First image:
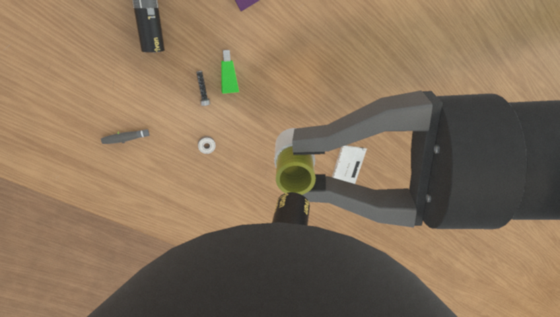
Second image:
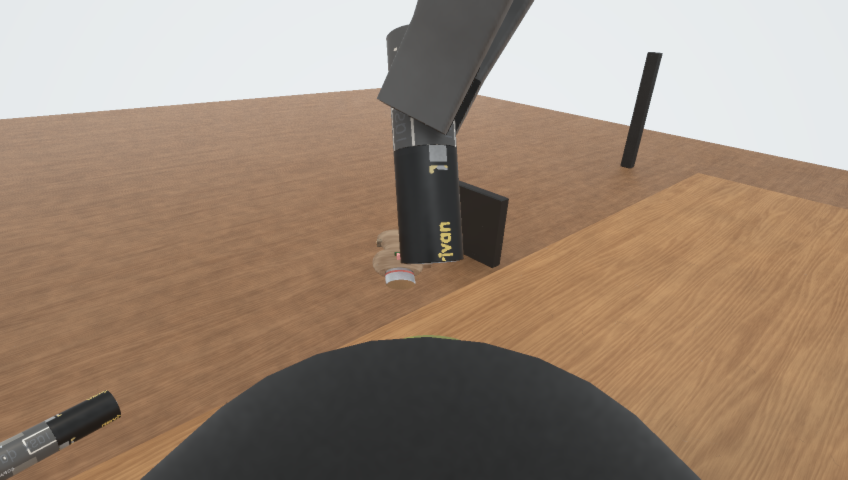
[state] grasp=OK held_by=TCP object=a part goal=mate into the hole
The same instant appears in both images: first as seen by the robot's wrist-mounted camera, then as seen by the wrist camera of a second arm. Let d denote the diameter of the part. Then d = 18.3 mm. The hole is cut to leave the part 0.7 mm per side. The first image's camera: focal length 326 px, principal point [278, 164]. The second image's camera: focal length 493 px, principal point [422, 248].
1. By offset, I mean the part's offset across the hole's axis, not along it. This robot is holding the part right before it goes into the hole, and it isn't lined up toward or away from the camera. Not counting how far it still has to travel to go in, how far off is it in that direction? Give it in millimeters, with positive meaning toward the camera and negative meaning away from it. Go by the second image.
-1.8 mm
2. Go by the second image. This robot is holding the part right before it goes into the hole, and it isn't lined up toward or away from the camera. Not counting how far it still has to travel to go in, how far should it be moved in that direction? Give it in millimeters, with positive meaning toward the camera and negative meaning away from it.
+1.8 mm
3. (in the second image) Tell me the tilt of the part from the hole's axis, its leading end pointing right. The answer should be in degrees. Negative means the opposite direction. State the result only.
4.3
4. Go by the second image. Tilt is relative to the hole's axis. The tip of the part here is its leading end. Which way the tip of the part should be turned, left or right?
It should be turned to the left.
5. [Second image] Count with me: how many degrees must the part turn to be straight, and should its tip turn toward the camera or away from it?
8.3 degrees, away from the camera.
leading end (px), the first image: [293, 204]
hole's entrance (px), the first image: [295, 179]
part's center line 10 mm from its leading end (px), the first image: [291, 217]
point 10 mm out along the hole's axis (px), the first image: [295, 188]
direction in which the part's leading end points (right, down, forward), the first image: [0.16, -0.57, 0.81]
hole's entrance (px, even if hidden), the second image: [430, 348]
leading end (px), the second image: [432, 262]
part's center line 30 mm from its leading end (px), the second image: [425, 158]
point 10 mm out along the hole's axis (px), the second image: [430, 316]
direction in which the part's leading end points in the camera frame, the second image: [0.06, 1.00, 0.01]
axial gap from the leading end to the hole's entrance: 2.56 cm
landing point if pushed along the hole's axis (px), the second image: [431, 346]
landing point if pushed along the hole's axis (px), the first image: [292, 179]
